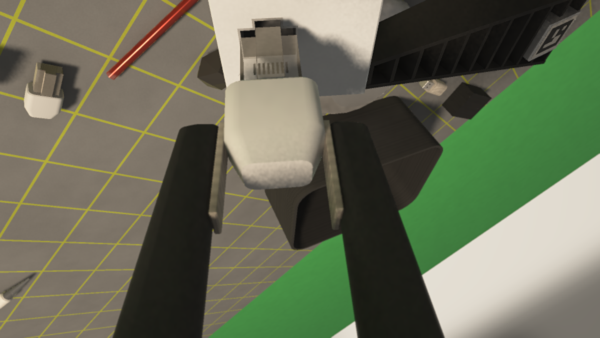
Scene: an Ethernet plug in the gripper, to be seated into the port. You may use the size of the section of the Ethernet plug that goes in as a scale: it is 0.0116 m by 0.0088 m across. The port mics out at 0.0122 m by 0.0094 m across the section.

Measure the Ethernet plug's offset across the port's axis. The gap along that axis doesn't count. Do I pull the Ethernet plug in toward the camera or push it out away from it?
Push it out away from the camera, 2.5 mm.

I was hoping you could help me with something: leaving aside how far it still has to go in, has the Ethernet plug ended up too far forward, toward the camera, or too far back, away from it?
forward

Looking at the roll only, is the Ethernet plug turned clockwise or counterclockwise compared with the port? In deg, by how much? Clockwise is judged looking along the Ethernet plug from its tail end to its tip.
0°

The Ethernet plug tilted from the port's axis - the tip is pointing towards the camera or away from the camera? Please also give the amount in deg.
0°
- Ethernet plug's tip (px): [269, 48]
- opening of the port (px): [269, 42]
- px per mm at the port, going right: 4.4
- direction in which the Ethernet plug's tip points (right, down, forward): [-0.09, -0.83, 0.56]
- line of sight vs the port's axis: 38°
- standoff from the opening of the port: 5.2 mm
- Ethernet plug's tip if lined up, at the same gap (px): [270, 58]
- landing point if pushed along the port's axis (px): [268, 33]
